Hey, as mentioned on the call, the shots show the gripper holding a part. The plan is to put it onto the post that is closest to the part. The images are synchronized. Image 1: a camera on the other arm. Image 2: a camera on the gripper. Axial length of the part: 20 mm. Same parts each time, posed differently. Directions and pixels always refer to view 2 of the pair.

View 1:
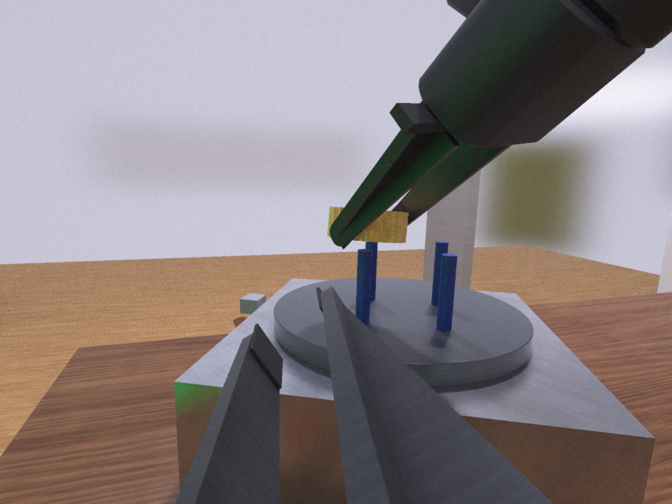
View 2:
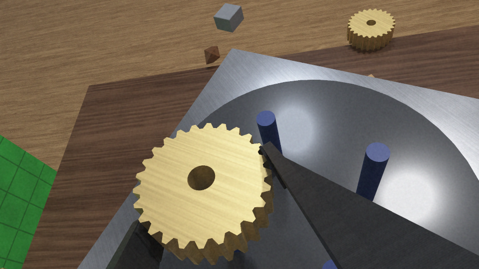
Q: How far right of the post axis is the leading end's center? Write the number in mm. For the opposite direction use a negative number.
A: +2.1

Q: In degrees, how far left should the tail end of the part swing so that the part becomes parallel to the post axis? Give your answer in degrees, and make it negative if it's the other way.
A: +4.2

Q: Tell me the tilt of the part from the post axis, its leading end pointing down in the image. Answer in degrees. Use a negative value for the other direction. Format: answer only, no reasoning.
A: +3.4

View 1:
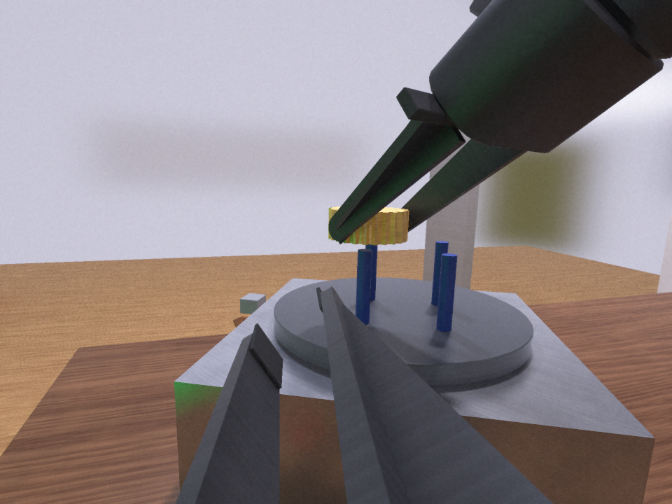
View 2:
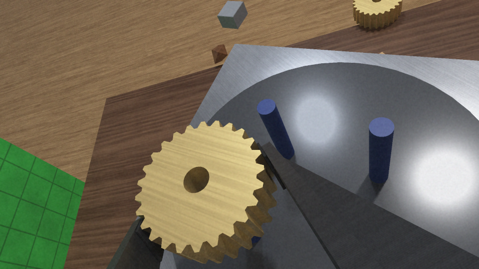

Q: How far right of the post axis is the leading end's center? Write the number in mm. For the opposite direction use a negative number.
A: +1.6

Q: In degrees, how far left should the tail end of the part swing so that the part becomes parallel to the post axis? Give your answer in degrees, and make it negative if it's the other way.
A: 0.0

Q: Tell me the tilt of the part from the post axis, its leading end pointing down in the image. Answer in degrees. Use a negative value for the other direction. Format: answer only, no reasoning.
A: 0.0
